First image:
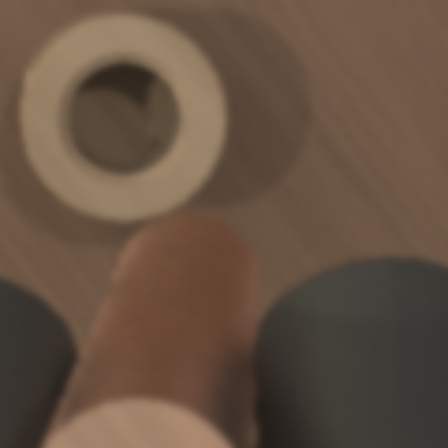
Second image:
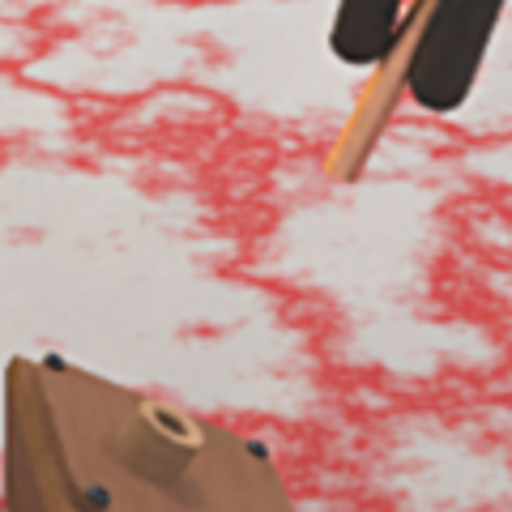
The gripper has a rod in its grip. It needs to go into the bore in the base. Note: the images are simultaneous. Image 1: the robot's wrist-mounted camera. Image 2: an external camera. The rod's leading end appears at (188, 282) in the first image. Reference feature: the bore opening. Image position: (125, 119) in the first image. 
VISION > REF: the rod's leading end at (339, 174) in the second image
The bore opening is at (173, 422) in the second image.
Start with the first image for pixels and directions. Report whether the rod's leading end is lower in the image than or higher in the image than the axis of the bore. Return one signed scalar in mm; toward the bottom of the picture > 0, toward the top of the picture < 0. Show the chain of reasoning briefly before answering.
Tip at (188, 282), bore at (125, 119)
Gap along the axis ≈ 79.9 mm
Pushed straight in, it lands at (126, 157)
Its miss has a component of 37.6 px toward the bottom of the picture
Scale that way ≈ 10.67 px/mm
Offset = 37.6 / 10.67 = 3.5 mm
So: 3.5
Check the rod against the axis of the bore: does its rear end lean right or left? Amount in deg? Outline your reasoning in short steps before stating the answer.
Tip at (188, 282)
30 mm back along its center line: (168, 370)
If it were straight, that would be at (229, 367)
The difference has a component of 61.0 px left
At about 19.06 px/mm, that's 61.0 / 19.06 = 3.2 mm
Its rear end leans asin(3.2 / 30) = 6° that way, so its tip points right
So: Left, 6°
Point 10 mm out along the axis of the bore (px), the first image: (130, 129)
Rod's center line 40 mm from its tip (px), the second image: (417, 30)
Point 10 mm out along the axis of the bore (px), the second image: (193, 392)
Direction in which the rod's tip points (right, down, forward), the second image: [-0.41, 0.83, 0.36]
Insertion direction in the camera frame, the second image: [-0.50, 0.78, 0.38]
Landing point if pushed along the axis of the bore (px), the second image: (168, 425)
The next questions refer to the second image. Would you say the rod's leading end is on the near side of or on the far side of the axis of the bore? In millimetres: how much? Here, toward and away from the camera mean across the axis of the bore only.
Near side, 3.5 mm
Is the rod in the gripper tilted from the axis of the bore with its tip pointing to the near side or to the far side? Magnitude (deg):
Near side, 1°
